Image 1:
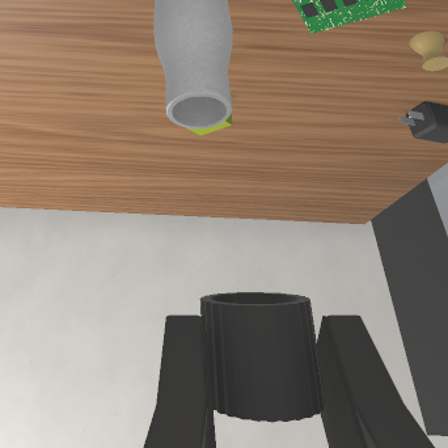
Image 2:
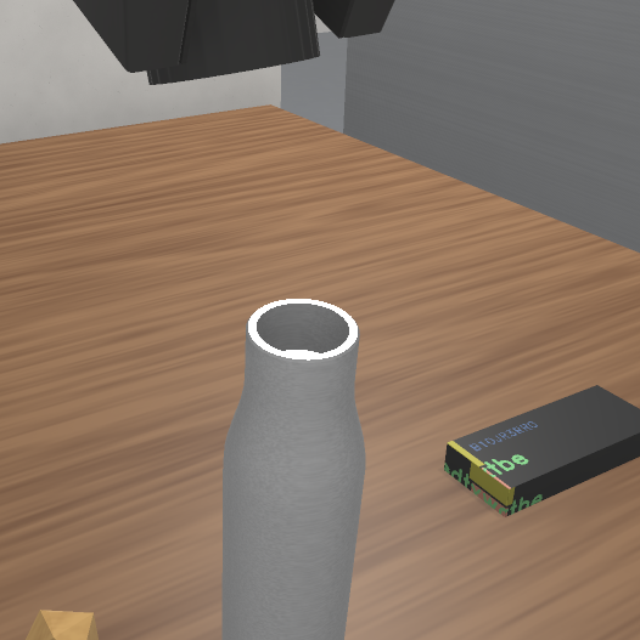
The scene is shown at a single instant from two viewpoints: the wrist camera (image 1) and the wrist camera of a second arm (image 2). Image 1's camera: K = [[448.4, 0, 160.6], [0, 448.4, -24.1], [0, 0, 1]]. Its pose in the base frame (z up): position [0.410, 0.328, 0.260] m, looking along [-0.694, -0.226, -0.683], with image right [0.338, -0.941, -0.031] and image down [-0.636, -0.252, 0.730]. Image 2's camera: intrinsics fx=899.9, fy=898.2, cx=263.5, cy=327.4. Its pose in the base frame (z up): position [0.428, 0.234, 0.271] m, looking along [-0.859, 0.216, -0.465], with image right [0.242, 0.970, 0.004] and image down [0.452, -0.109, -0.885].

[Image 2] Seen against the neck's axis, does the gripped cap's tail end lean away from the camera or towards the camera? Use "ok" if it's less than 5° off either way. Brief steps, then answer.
If it were straight, the gripped cap would be seen about 72° from end-on
It's seen about 88° from end-on
Its tail end leans 88 - 72 = 16° away from the camera, so its leading end points towards the camera
Answer: away
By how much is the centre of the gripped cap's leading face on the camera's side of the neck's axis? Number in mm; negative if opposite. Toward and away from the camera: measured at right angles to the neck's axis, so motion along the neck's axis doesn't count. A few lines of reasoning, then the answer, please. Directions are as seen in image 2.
Image 2: leading end at (234, 70), neck at (302, 327)
Image 1: leading end at (254, 298), neck at (199, 112)
Let g be the gap along the axis, d the offset away from image 2's camera, and s the offset to the right in image 2
s ≈ -12.8 mm
In image 2 it looks 38.1 mm out along the axis: 0.83 g + 0.55 d + 0.03 s = 38.1
In image 1 it looks 9.6 mm across the axis (right is positive): -0.65 d - 0.76 s = 9.6
Solving: g = 46.2 mm, d = 0.2 mm
Answer: -0.2
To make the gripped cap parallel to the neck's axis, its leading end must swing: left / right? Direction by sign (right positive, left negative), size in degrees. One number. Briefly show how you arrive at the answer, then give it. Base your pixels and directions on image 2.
Leading end at (234, 70)
10 mm back along its center line: (223, 0)
If it were straight, that would be at (235, 1)
The difference has a component of 13.3 px left
At about 6.86 px/mm, that's 13.3 / 6.86 = 1.9 mm
Its tail end leans asin(1.9 / 10) = 11° that way, so its leading end points right
Answer: -11
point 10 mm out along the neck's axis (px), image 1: (201, 142)
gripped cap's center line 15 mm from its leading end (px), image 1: (261, 380)
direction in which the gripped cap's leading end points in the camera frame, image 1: [-0.01, -0.87, 0.50]
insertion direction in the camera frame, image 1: [-0.01, -0.66, 0.75]
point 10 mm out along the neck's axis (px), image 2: (305, 279)
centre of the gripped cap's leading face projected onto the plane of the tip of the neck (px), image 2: (231, 324)
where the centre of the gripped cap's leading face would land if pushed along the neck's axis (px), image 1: (230, 124)
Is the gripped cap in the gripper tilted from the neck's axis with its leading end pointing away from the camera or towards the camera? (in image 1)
towards
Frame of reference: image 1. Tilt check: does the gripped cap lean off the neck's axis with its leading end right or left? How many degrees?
right, 2°
